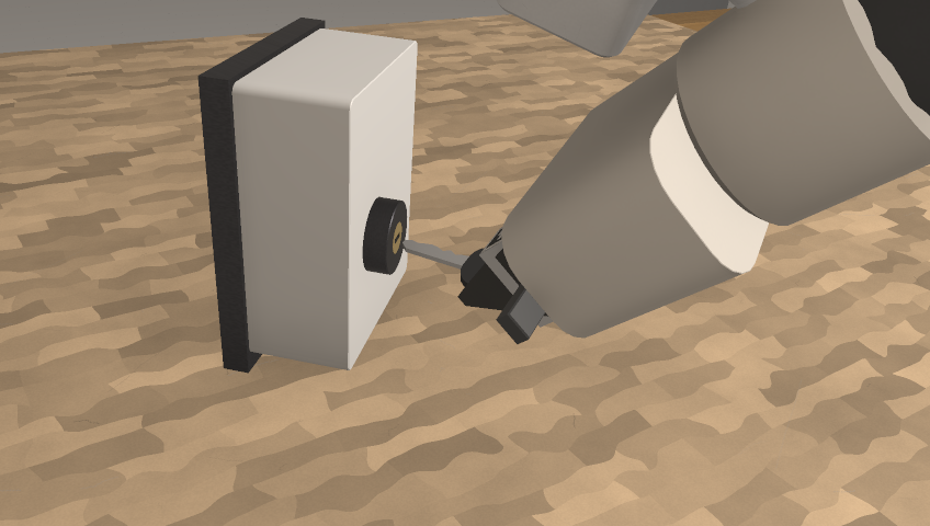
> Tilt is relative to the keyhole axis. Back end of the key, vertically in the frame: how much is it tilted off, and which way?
7°, down
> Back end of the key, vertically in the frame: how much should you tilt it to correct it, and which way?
7°, up
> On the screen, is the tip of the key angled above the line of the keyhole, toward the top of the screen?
Yes
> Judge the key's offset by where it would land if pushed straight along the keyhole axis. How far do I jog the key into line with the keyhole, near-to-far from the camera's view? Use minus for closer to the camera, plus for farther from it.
-5 mm
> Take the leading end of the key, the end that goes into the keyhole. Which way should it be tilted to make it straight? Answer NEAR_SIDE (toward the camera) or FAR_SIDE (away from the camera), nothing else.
NEAR_SIDE
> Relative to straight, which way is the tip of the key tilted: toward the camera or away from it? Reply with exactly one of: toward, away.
away
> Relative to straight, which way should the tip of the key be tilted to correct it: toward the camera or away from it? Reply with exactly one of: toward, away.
toward
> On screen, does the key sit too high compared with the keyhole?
No
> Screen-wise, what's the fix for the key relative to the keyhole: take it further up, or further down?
Take it further up on the screen.
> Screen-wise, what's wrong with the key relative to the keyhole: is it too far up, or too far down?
It's too far down on the screen.
